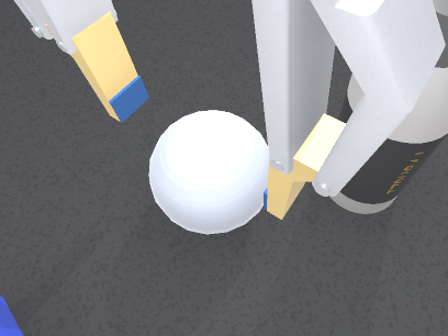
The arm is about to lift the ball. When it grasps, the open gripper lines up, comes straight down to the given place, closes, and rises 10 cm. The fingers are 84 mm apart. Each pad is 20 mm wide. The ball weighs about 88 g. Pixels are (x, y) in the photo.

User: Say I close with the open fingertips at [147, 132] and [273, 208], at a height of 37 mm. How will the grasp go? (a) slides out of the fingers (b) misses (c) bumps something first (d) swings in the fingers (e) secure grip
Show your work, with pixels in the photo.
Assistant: Way in: clear.
The fingers overlap it by 28 mm from their tips.
Width at the pads: 63 mm
Once gripped, the pads press on it about 10° from head-on.
Weight: about 88 g
Center of mass: [212, 171], 2 mm horizontally from the middle of where it's gripped
The pads can hold that.
Answer: e
